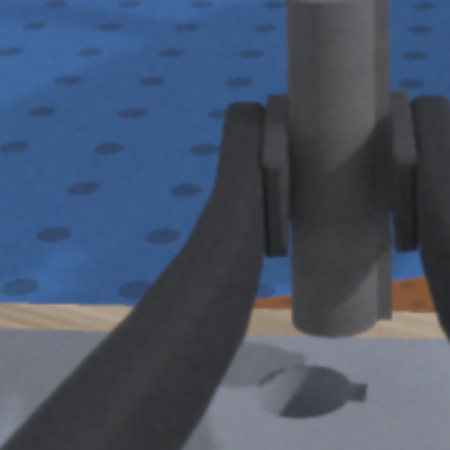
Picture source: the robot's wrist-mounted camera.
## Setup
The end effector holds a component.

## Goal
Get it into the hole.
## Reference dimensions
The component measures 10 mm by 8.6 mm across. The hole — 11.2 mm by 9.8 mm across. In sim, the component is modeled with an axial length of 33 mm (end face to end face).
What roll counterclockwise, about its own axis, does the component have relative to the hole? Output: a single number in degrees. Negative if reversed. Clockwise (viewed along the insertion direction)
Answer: 13.1
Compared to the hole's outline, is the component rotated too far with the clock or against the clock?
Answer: against
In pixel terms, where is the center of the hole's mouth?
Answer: (303, 391)
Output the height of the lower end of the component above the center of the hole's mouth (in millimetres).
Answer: 6.1 mm
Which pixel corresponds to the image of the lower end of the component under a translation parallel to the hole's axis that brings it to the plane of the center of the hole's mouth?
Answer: (336, 374)
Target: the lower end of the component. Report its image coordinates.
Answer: (334, 319)
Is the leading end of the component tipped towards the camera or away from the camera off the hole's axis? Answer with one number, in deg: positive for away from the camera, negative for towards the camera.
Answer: -4.6
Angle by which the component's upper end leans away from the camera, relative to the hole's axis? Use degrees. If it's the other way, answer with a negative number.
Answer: 4.6
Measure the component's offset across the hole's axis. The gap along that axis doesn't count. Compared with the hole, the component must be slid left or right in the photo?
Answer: Left
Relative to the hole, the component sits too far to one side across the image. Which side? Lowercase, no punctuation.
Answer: right
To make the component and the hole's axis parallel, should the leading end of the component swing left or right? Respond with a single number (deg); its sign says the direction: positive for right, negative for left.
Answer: 0.5
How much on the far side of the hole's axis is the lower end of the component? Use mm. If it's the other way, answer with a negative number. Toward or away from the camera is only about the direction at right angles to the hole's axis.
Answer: 2.7
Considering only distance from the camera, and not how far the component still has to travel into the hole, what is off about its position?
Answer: It is too far from the camera
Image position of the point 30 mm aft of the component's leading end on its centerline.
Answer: (330, 25)
